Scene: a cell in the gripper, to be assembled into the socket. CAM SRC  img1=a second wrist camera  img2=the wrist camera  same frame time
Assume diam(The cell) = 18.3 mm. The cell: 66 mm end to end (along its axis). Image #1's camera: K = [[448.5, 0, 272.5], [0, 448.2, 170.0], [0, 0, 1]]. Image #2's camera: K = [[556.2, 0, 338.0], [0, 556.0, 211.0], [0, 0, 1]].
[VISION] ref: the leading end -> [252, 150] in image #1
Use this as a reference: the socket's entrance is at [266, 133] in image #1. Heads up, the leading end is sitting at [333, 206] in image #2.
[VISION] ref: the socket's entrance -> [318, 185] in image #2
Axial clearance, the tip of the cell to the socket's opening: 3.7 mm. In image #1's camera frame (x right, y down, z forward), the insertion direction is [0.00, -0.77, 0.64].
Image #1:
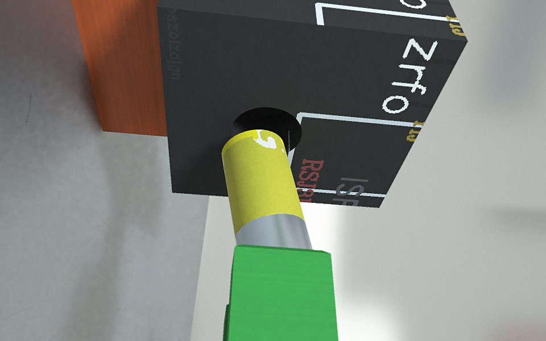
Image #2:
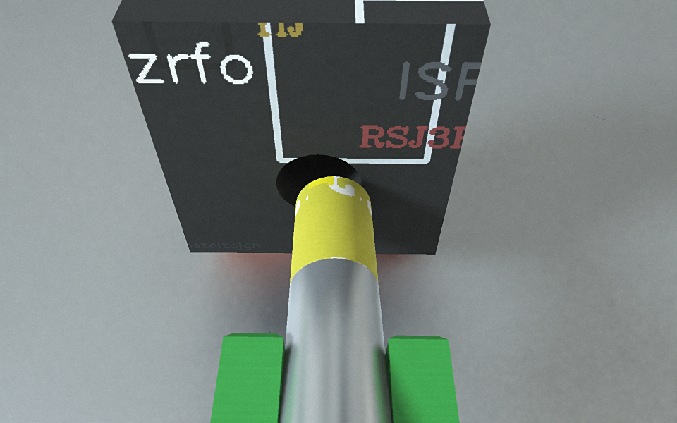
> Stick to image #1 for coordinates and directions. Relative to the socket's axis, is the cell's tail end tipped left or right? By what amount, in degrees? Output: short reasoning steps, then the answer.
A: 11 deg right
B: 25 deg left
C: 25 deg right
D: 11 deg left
Leading end at [252, 150]
30 mm back along its center line: [272, 240]
If it were straight, that would be at [249, 240]
The difference has a component of 23.7 px right
At about 4.01 px/mm, that's 23.7 / 4.01 = 5.9 mm
Its tail end leans asin(5.9 / 30) = 11° that way, so its leading end points left
So: A

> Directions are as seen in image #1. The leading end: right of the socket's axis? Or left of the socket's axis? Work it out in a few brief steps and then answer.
Leading end at [252, 150], socket at [266, 133]
Gap along the axis ≈ 3.7 mm
Pushed straight in, it lands at [253, 141]
Its miss has a component of 12.9 px left
Scale that way ≈ 3.41 px/mm
Offset = 12.9 / 3.41 = 3.8 mm
So: Left

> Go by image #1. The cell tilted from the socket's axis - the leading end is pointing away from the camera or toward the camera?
Toward

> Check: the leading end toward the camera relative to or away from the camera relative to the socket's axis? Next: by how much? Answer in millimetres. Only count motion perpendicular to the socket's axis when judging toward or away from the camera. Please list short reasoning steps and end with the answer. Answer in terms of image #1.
Image #1: leading end at [252, 150], socket at [266, 133]
Image #2: leading end at [333, 206], socket at [318, 185]
Let g be the gap along the axis, d the offset away from image #1's camera, and s the offset to the right in image #1
s ≈ -3.8 mm
In image #1 it looks 4.8 mm out along the axis: 0.72 g + 0.7 d + 0.01 s = 4.8
In image #2 it looks 3.7 mm across the axis (right is positive): 0.99 d - 0.12 s = 3.7
Solving: g = 3.5 mm, d = 3.3 mm
So: Away, 3.3 mm

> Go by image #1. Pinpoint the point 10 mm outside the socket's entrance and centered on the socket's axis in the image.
[265, 159]

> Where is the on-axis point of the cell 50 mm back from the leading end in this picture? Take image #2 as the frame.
[335, 383]

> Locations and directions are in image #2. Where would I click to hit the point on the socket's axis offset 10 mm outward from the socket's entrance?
[317, 216]

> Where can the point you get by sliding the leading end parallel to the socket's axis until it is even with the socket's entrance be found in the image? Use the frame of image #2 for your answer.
[333, 194]

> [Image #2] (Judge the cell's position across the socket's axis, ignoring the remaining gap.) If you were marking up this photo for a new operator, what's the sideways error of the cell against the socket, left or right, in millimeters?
Right, 3.6 mm

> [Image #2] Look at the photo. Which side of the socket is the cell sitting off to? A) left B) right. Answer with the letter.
B
